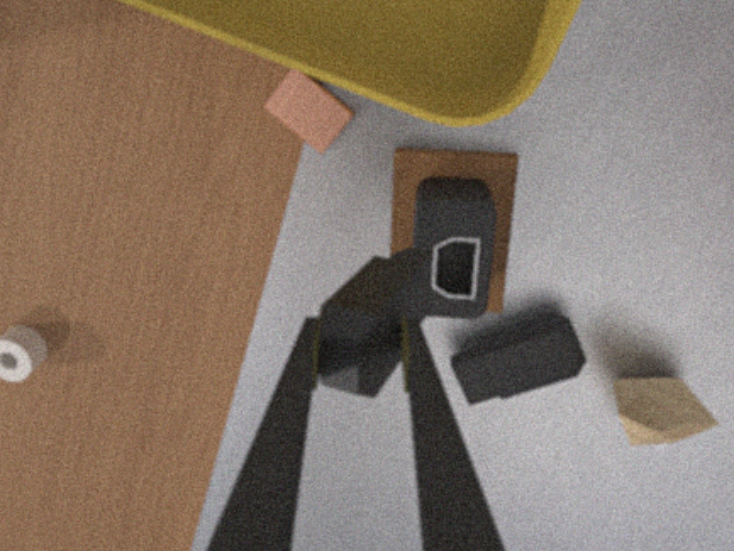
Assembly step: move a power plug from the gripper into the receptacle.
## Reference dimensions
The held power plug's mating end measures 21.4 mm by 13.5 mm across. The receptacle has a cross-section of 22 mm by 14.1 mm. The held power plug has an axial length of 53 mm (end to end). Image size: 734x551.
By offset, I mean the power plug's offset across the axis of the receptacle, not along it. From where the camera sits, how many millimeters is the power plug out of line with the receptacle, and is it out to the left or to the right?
14.6 mm, to the left
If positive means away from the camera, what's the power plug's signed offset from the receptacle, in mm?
-9.6 mm
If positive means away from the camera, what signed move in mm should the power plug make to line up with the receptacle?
+9.6 mm
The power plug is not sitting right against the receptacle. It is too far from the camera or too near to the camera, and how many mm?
Too near to the camera, by 9.6 mm.
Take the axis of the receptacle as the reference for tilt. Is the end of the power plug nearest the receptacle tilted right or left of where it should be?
right
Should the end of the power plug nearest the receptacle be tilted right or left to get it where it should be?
left
